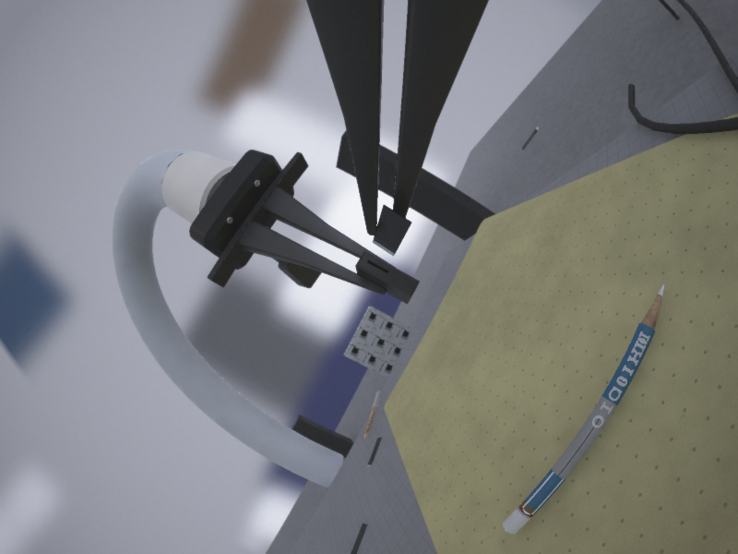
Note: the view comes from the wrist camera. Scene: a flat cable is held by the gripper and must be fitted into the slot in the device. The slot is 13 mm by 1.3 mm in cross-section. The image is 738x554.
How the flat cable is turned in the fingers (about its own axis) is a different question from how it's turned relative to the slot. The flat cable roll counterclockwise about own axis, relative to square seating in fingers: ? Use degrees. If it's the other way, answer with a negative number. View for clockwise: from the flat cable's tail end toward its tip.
-27.2
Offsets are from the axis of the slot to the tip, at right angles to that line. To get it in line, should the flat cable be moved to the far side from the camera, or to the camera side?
To the camera side, 1 mm.
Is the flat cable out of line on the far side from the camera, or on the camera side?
On the far side from the camera, 1 mm.
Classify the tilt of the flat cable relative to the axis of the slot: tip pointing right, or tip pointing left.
left
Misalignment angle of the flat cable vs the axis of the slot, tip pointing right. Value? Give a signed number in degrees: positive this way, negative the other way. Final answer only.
-6.7
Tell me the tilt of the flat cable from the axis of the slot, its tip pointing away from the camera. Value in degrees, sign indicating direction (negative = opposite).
1.2
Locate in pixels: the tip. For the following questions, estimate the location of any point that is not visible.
(383, 248)
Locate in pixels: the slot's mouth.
(377, 266)
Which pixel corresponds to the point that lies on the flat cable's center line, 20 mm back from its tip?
(389, 233)
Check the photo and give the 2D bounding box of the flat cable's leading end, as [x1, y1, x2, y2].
[372, 241, 394, 256]
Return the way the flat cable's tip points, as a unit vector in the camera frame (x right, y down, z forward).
[-0.09, 0.24, 0.97]
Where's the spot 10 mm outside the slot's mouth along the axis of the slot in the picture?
(377, 261)
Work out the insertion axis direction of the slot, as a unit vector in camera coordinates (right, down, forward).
[0.03, 0.26, 0.96]
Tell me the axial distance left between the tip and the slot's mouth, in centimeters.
2.6
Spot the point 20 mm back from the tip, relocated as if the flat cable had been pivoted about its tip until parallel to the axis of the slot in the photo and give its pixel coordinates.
(383, 232)
